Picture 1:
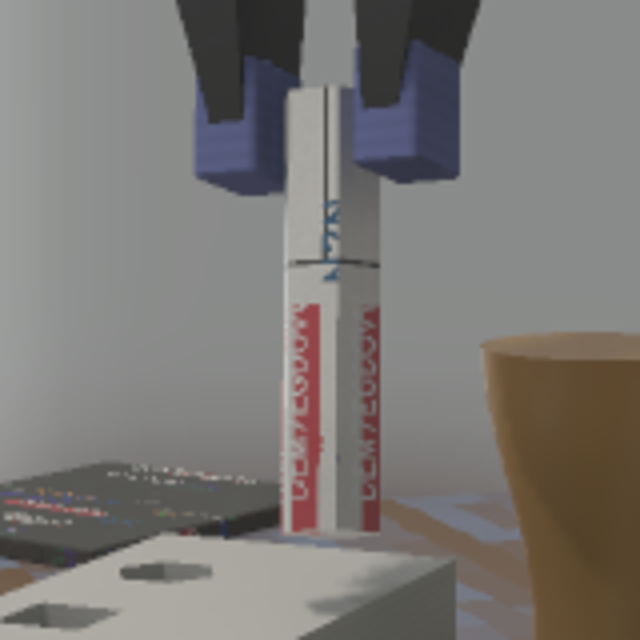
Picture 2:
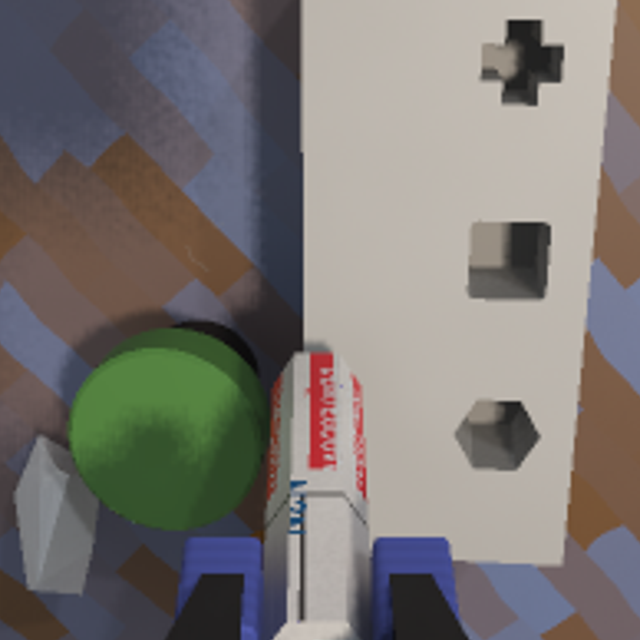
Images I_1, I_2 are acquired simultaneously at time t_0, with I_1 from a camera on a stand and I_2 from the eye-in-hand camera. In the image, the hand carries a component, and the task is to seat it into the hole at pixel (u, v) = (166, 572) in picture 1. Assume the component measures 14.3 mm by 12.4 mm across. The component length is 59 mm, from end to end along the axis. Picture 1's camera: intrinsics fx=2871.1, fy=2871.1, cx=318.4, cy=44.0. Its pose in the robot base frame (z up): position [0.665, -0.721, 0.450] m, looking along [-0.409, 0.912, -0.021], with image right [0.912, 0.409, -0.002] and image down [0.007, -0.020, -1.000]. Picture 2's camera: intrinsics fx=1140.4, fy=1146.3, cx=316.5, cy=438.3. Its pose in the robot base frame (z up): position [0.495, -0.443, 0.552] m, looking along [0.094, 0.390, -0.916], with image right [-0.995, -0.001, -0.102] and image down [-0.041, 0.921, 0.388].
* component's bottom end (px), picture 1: (330, 534)
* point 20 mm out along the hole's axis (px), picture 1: (166, 428)
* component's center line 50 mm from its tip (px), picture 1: (332, 160)
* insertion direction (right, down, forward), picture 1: [0.00, 1.00, 0.02]
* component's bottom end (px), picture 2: (317, 385)
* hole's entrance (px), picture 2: (496, 435)
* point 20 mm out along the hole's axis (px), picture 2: (502, 485)
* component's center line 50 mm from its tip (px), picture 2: (317, 606)
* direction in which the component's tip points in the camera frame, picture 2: [0.00, -0.60, 0.80]
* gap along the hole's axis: 9.7 mm
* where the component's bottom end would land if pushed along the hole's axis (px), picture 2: (322, 365)
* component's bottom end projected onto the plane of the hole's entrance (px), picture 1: (330, 607)
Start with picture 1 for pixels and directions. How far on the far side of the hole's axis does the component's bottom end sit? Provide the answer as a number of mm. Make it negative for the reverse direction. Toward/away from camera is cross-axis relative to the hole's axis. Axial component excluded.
-23.5
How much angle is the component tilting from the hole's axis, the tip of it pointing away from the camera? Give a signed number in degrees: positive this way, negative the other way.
-15
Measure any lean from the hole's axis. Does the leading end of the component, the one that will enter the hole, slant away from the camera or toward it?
toward
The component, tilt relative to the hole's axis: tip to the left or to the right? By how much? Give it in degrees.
left, 1°
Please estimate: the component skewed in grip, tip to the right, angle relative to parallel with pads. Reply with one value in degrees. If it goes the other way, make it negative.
0
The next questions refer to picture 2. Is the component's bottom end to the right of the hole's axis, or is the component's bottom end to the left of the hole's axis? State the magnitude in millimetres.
left, 30.6 mm
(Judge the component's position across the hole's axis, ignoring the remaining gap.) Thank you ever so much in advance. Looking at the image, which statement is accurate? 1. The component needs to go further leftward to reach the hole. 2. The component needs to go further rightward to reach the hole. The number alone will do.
2
